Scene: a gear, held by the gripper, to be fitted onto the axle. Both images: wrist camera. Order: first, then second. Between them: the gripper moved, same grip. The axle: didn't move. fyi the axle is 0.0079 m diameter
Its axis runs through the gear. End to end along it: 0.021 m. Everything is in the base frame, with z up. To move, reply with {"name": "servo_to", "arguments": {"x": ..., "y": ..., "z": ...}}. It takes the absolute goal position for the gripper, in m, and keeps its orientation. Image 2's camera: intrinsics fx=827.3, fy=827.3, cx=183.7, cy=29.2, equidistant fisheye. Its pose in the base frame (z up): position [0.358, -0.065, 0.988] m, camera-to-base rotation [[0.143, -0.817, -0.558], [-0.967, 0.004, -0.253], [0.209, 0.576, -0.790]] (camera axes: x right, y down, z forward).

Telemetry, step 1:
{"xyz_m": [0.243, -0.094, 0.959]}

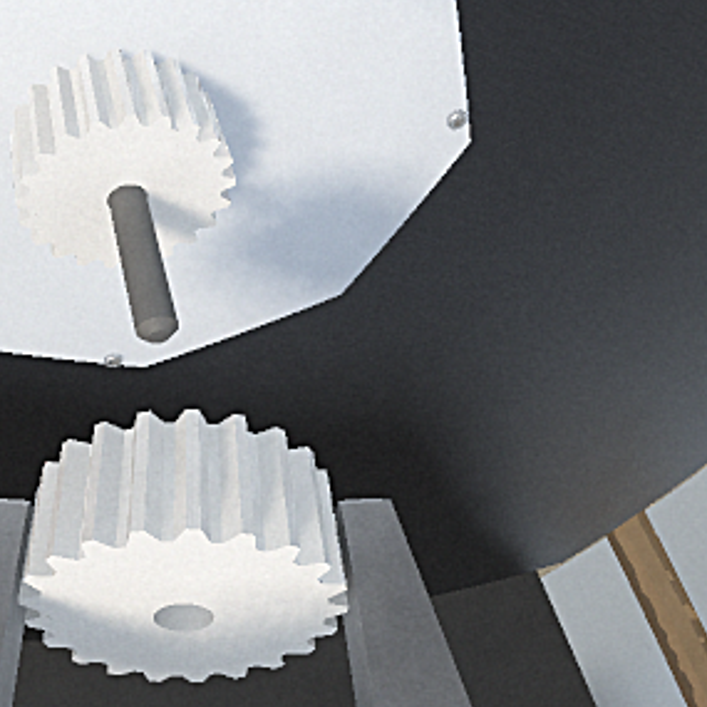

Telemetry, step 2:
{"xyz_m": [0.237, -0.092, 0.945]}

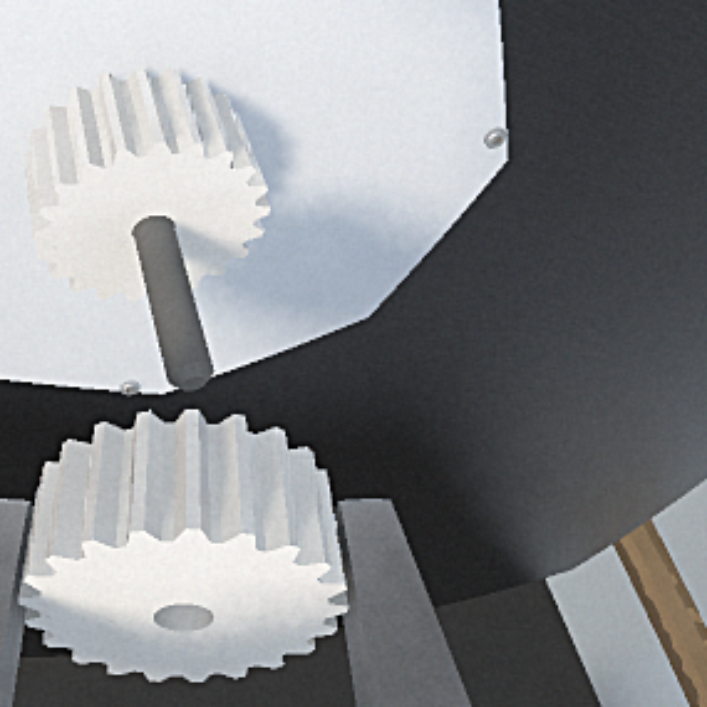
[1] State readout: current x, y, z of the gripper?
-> [0.237, -0.092, 0.945]
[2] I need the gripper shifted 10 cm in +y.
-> {"name": "servo_to", "arguments": {"x": 0.237, "y": 0.008, "z": 0.945}}
